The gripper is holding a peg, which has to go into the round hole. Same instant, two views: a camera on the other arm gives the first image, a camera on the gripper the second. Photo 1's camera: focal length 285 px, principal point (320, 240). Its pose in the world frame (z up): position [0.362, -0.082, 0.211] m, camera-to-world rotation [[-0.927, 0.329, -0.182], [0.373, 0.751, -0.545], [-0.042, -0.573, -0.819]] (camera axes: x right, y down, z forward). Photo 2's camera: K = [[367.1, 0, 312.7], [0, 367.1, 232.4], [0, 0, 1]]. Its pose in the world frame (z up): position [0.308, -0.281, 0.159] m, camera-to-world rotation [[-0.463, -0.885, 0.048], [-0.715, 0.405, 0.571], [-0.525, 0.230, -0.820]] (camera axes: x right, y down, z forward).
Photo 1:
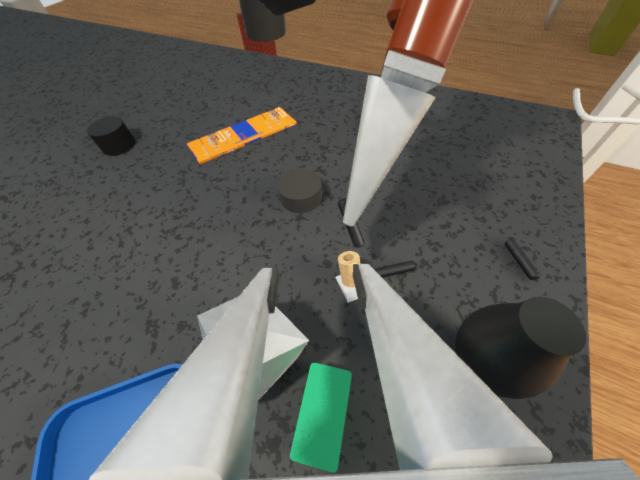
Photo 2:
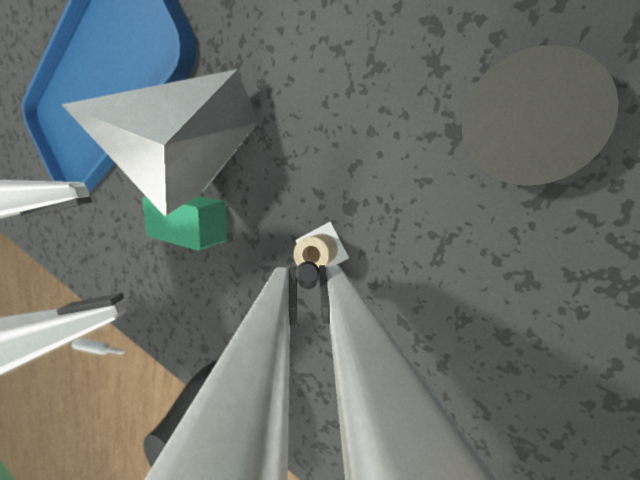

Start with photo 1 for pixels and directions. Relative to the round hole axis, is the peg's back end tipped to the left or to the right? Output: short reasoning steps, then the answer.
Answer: Tip at (359, 245)
30 mm back along its center line: (345, 208)
If it were straight, that would be at (355, 210)
The difference has a component of 9.6 px to the left
At about 1.47 px/mm, that's 9.6 / 1.47 = 6.5 mm
Its back end leans asin(6.5 / 30) = 13° that way, so its tip points to the right
=> left
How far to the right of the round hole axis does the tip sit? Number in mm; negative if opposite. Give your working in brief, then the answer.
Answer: Tip at (359, 245), round hole at (348, 257)
Gap along the axis ≈ 10.0 mm
Pushed straight in, it lands at (361, 256)
Its miss has a component of 12.6 px to the right
Scale that way ≈ 1.34 px/mm
Offset = 12.6 / 1.34 = 9.4 mm
=> 9.4
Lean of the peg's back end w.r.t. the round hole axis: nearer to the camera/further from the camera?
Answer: further
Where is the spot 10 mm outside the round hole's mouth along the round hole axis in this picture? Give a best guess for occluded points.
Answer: (346, 247)
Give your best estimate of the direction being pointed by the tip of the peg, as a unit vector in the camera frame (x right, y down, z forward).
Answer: [0.37, 0.88, 0.29]
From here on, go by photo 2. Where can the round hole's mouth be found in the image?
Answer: (311, 254)
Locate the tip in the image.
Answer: (307, 279)
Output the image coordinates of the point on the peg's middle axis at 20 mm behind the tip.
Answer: (307, 276)
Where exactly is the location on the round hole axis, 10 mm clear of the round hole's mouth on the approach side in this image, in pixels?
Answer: (305, 257)
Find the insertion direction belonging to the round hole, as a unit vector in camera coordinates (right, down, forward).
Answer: [0.23, -0.07, 0.97]
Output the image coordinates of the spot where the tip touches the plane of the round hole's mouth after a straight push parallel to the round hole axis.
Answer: (313, 275)
